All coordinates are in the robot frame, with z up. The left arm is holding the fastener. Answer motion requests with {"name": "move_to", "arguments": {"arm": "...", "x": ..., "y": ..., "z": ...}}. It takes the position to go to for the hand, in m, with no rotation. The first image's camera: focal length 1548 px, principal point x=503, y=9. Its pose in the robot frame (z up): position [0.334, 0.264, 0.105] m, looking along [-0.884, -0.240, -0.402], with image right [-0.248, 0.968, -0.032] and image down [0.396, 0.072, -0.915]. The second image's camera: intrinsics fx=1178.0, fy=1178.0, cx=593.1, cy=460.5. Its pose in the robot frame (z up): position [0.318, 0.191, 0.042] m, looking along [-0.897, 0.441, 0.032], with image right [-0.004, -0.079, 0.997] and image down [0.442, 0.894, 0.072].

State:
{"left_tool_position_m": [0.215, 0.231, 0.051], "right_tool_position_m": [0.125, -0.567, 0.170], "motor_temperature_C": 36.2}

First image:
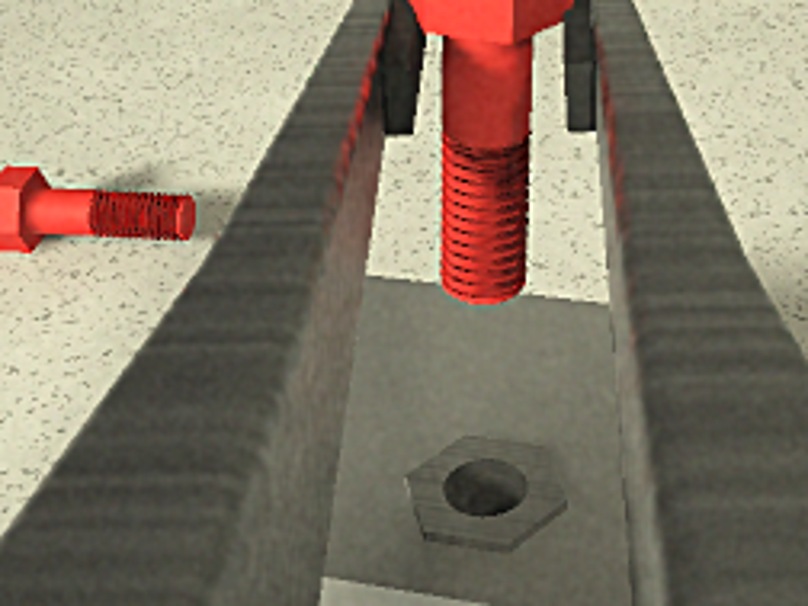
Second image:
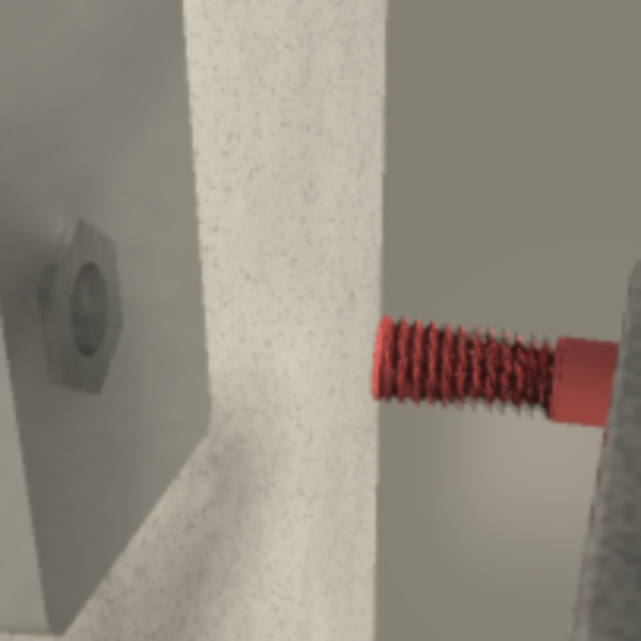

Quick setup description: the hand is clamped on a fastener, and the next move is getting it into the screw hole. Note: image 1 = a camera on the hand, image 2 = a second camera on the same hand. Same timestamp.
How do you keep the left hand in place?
{"name": "move_to", "arguments": {"arm": "left", "x": 0.215, "y": 0.231, "z": 0.051}}
